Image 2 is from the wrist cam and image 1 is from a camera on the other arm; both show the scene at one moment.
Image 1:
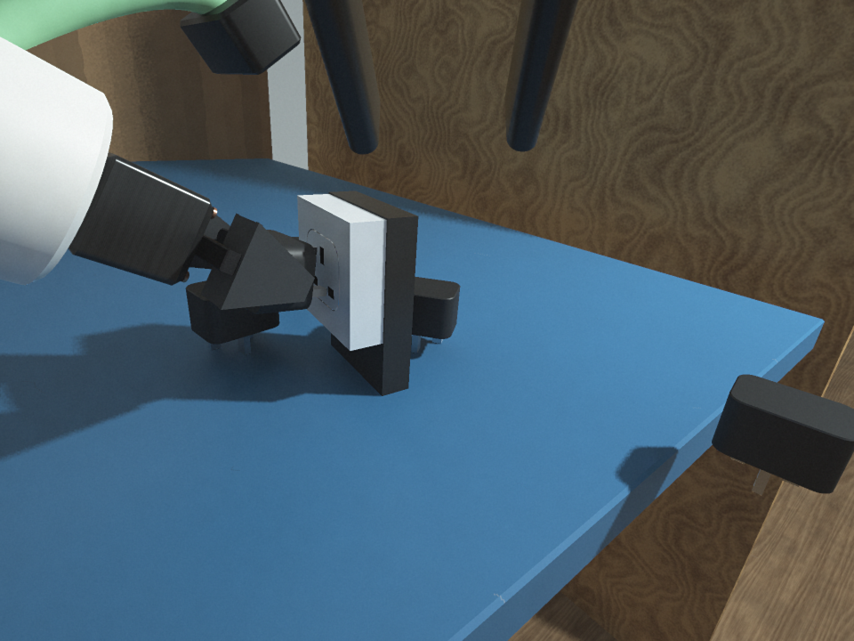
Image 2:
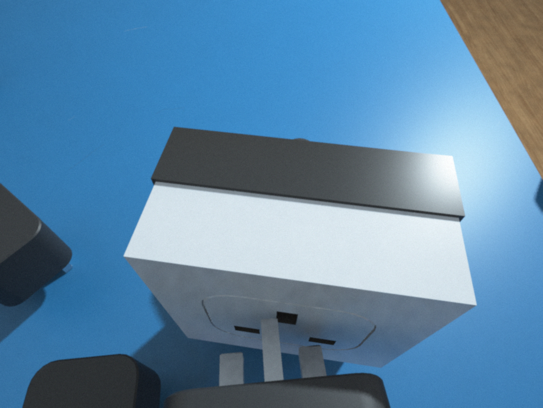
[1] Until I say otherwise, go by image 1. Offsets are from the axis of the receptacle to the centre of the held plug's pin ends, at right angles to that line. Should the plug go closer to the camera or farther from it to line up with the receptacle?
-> Closer
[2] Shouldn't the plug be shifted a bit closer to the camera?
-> Yes
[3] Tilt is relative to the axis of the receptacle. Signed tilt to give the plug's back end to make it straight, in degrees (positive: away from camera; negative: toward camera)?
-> +15°
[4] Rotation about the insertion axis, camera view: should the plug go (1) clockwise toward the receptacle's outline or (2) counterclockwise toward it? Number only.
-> 1
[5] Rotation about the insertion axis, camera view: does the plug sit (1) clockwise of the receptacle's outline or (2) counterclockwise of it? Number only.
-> 2
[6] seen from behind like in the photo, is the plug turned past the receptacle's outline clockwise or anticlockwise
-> anticlockwise
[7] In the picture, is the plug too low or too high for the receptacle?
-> It's too high in the picture.
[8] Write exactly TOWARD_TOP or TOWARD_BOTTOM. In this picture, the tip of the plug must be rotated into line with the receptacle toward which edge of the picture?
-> TOWARD_TOP
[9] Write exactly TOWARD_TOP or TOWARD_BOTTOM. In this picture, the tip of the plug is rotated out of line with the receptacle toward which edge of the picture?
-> TOWARD_BOTTOM
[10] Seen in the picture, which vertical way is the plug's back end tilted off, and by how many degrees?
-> Up, 5°
